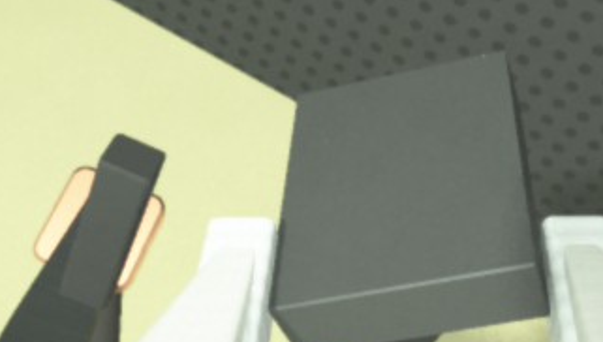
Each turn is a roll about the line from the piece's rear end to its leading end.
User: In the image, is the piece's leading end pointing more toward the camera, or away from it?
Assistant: Away
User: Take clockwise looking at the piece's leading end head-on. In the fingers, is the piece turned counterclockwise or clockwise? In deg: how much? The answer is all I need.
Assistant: 16 deg clockwise
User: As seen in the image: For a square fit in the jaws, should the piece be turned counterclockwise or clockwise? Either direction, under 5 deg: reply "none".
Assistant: Clockwise
